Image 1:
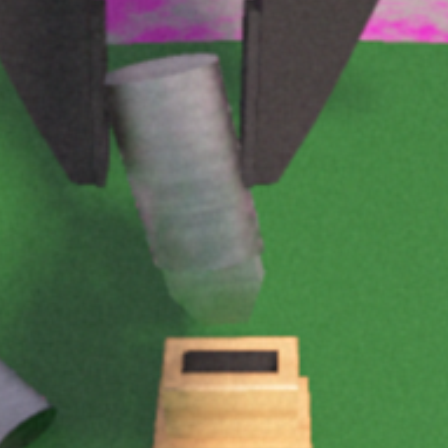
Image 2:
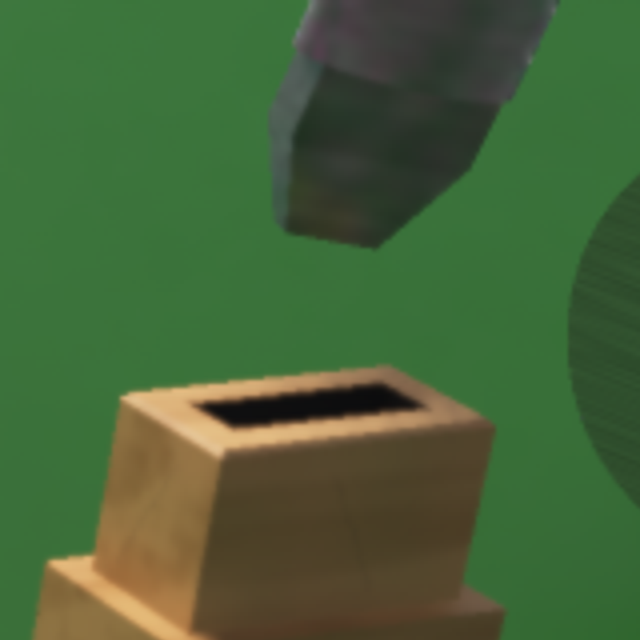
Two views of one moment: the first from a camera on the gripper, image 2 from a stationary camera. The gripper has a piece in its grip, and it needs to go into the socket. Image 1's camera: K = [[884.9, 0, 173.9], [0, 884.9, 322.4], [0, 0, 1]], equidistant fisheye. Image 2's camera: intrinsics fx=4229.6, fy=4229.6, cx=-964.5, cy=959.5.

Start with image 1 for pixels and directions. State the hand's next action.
Tilt the piece's top 10.1° to the right and 9.6° toward the viewer, pivoting on its bottom. Twist it 7.0° anticlockwise, as seen from its top. Move the piece 1.6 mm away from the viewer. Then push it straight in.
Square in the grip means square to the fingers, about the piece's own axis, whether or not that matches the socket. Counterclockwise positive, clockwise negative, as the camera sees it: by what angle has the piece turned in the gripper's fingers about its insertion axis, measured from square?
-12.3°
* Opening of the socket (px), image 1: (230, 361)
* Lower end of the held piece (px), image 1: (226, 320)
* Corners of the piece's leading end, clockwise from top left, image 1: (205, 318), (250, 315), (248, 322), (203, 325)
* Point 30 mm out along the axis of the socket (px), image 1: (221, 197)
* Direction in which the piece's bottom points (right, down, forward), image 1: [0.25, 0.79, 0.55]
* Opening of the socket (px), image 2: (309, 406)
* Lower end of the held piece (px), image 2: (325, 235)
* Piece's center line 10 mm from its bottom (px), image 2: (398, 81)
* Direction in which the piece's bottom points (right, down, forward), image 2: [-0.27, 0.81, 0.52]
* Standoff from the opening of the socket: 10.1 mm
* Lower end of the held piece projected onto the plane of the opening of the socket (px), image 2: (294, 396)
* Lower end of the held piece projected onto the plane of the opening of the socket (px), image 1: (229, 369)
